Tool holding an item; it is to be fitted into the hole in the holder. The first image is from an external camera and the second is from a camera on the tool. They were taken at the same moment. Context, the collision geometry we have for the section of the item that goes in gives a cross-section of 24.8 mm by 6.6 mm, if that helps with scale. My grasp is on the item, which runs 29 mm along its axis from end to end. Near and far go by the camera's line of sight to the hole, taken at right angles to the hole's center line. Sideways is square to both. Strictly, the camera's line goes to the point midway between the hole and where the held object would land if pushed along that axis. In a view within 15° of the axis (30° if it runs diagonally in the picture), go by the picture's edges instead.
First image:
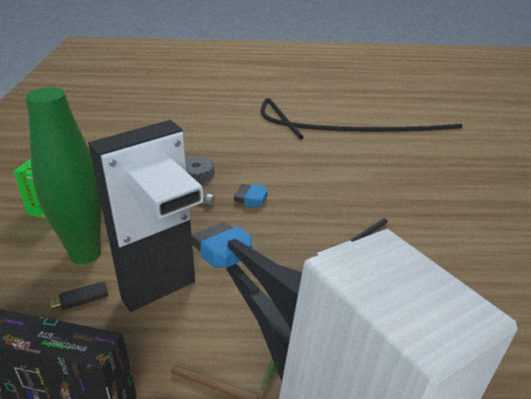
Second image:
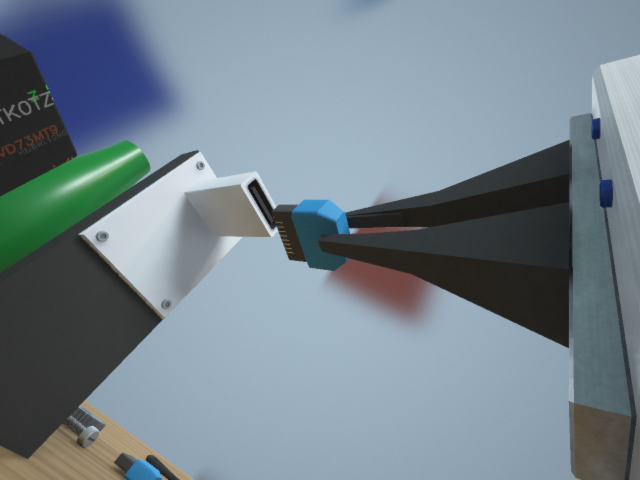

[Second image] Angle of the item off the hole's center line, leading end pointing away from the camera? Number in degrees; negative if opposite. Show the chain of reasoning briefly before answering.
Leading end at (284, 233)
10 mm back along its center line: (304, 234)
If it were straight, that would be at (302, 233)
The difference has a component of 1.5 px away from the camera
At about 1.59 px/mm, that's 1.5 / 1.59 = 0.9 mm
Its rear end leans asin(0.9 / 10) = 5° that way, so its leading end points towards the camera
Answer: -5
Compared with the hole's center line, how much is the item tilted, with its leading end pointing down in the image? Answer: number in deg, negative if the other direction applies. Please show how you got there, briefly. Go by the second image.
Leading end at (284, 233)
10 mm back along its center line: (304, 234)
If it were straight, that would be at (302, 233)
The difference has a component of 1.6 px down in the image
At about 2.46 px/mm, that's 1.6 / 2.46 = 0.7 mm
Its rear end leans asin(0.7 / 10) = 4° that way, so its leading end points up in the image
Answer: -4
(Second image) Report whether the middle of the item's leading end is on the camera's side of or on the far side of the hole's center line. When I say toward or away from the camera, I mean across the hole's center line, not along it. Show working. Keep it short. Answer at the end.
The second image: leading end at (284, 233), hole at (264, 205)
The first image: leading end at (207, 232), hole at (180, 202)
Let g be the gap along the axis, d the offset away from the second image's camera, and s the offset downward in the second image
s ≈ 12.8 mm
In the second image it looks 7.3 mm out along the axis: 0.69 g + 0.73 d - 0.04 s = 7.3
In the first image it looks 23.5 mm out along the axis: 0.67 g - 0.3 d + 0.67 s = 23.5
Solving: g = 19.0 mm, d = -7.3 mm
Answer: Camera's side
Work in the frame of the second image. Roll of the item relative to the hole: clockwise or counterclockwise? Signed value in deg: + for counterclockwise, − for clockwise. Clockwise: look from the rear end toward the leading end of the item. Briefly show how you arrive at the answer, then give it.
Across its leading end, its midline runs from (275, 207) to (292, 256)
Matched to the hole, that would run from (273, 209) to (294, 254)
So it's rolled about 6° clockwise
Answer: -6
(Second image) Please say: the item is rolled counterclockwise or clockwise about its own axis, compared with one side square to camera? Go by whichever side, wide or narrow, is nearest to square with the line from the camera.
Counterclockwise
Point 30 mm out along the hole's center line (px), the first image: (206, 228)
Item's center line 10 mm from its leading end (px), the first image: (218, 240)
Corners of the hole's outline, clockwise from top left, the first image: (160, 204), (199, 190), (199, 200), (161, 214)
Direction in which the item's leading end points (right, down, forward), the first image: [-0.67, -0.40, 0.62]
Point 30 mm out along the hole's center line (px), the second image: (314, 201)
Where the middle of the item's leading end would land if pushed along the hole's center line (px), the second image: (254, 233)
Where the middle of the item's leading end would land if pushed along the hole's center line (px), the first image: (191, 216)
